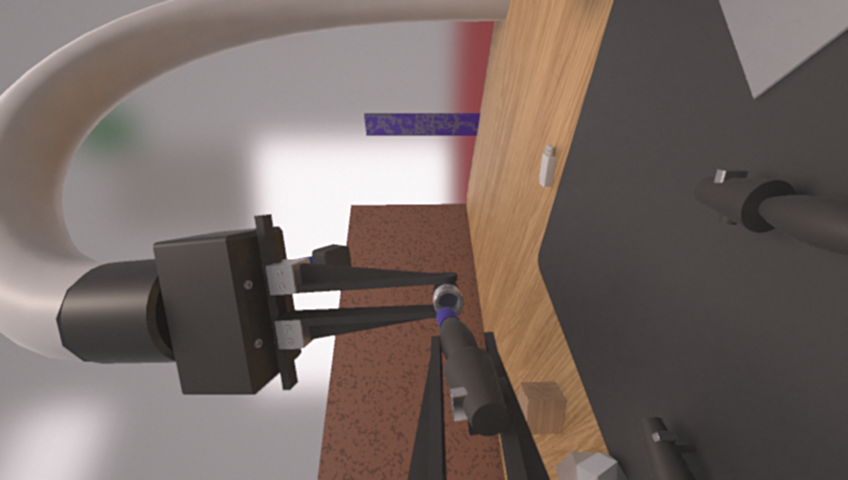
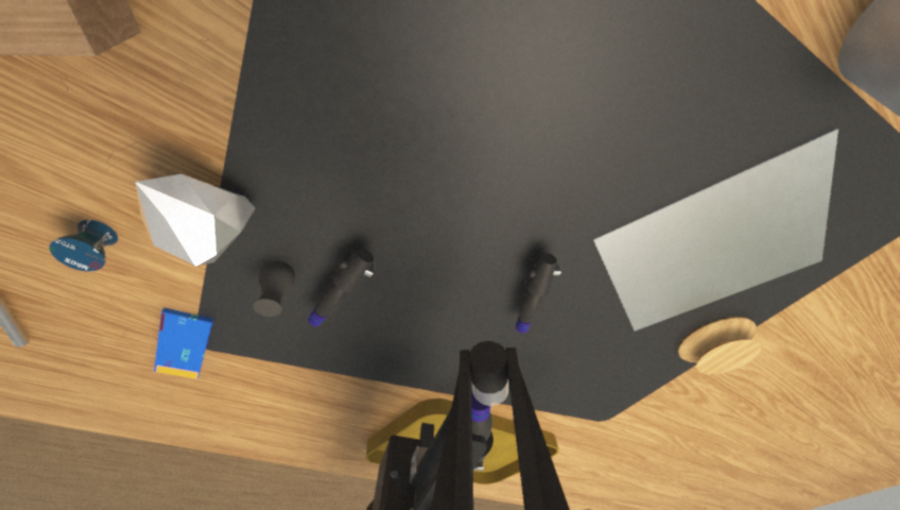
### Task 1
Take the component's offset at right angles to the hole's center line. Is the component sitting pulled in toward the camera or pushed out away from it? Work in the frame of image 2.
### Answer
Pulled in toward the camera, 1.7 mm.
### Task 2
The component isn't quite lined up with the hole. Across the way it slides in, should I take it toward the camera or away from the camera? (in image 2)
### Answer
away
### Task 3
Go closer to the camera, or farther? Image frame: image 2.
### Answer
Farther.
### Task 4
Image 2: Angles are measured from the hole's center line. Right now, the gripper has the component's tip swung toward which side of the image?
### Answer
Right
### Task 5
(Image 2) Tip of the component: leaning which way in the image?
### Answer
Right
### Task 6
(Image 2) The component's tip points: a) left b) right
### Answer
b
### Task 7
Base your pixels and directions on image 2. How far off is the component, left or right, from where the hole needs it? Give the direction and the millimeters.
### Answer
5.1 mm left
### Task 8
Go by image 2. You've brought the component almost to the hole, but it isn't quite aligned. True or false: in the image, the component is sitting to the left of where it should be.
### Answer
True
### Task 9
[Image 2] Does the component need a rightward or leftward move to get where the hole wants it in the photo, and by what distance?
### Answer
Rightward, 5.1 mm
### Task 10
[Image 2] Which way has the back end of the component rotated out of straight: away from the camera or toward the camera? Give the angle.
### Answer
Away from the camera, 6°
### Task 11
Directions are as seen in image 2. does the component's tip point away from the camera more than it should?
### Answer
no
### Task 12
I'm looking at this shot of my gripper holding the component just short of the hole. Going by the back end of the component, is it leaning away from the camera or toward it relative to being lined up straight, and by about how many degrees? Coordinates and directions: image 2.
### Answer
Away from the camera, 6°
